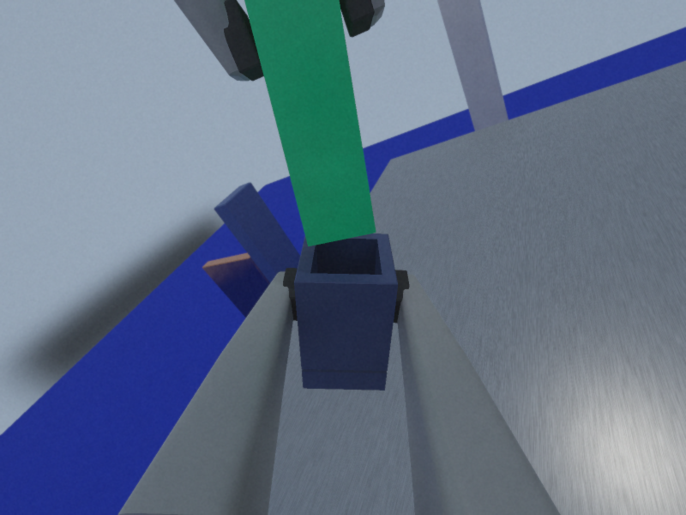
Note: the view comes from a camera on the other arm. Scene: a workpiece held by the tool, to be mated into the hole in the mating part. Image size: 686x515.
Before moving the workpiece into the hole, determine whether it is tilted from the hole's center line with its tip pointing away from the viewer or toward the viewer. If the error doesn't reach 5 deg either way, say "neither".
Toward
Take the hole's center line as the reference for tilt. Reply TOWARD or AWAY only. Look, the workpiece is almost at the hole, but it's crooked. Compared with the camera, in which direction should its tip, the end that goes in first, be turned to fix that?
AWAY
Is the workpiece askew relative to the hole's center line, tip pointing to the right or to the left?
Right
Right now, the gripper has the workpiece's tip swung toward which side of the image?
Right
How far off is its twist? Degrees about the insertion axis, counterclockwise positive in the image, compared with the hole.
+6
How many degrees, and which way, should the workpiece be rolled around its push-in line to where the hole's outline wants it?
6° clockwise.
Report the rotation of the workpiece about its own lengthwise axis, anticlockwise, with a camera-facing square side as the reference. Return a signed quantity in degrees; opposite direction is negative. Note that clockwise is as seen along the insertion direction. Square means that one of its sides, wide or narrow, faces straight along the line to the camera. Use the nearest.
-1
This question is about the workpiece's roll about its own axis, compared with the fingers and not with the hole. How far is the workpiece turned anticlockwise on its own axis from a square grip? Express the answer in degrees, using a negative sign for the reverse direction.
1
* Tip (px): (340, 227)
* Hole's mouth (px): (346, 254)
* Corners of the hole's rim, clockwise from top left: (316, 237), (377, 239), (382, 274), (310, 273)
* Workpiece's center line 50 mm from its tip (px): (306, 67)
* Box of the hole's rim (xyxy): [310, 237, 382, 274]
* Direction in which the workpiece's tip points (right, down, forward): [0.19, 0.88, 0.43]
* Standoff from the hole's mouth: 11 mm
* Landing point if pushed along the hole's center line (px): (339, 254)
